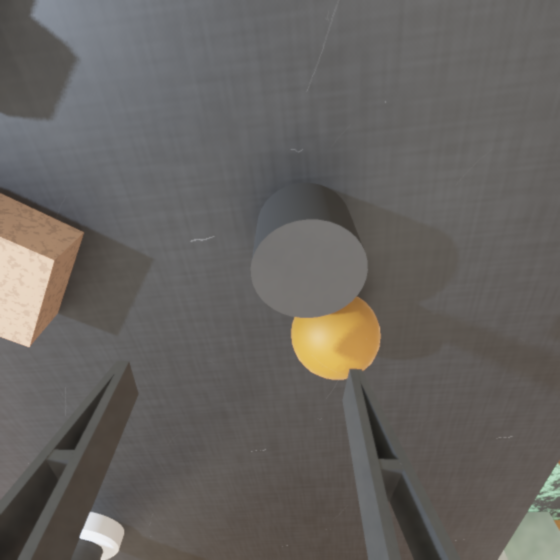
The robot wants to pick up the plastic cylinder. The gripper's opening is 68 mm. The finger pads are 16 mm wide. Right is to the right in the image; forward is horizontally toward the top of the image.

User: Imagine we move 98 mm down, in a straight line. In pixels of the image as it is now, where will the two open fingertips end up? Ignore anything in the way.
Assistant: (197, 237) and (319, 242)

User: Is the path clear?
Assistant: No.
